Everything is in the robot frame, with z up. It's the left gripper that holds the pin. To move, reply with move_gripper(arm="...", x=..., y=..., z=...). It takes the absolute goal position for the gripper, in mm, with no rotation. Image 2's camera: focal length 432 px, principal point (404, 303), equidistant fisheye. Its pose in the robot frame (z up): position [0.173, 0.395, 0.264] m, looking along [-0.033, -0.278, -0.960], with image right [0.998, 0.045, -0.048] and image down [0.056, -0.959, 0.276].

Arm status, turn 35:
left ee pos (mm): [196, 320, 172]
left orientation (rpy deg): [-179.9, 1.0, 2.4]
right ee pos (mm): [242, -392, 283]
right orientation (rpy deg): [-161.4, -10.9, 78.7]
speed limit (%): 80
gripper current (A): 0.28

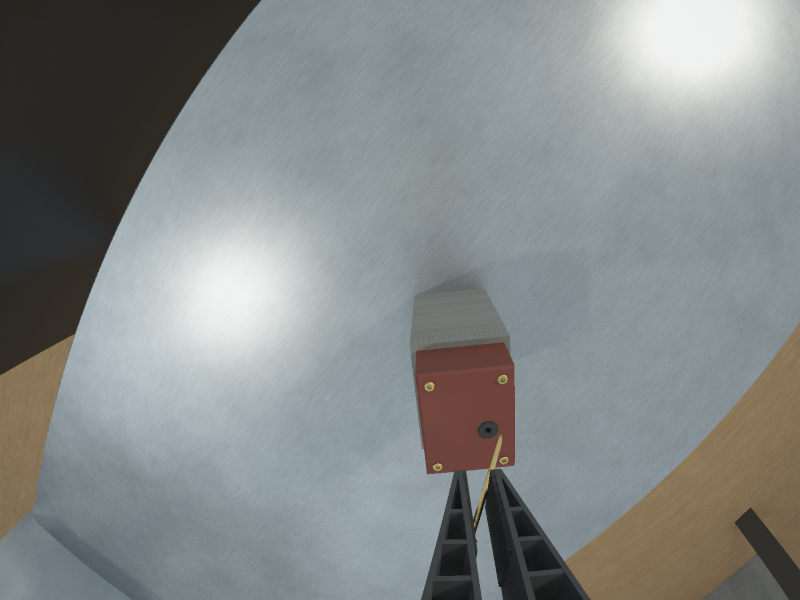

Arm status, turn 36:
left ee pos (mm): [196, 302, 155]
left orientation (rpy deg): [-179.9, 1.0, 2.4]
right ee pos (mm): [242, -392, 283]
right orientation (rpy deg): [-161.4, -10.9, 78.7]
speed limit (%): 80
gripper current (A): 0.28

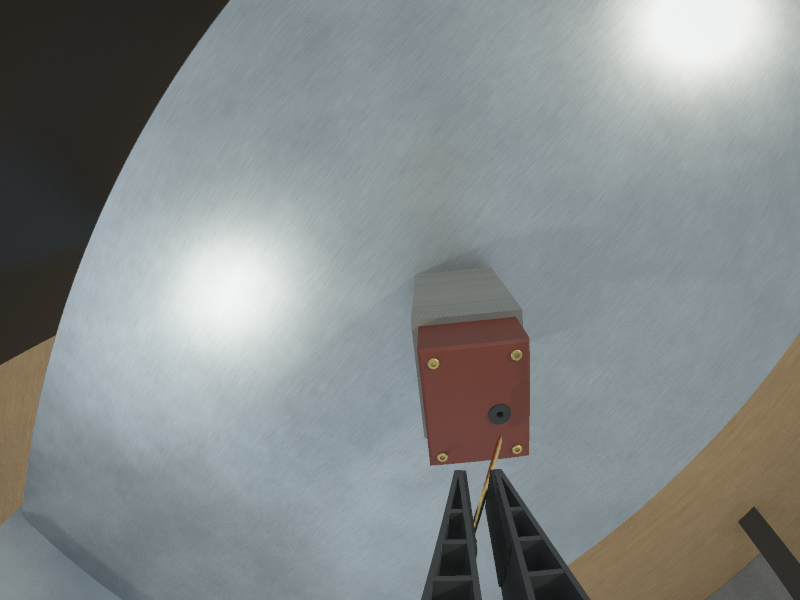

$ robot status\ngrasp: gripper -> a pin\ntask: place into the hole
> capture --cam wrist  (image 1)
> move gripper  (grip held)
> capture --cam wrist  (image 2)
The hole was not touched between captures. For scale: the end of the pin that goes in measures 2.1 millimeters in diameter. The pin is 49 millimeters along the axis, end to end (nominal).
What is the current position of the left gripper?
[196, 302, 155]
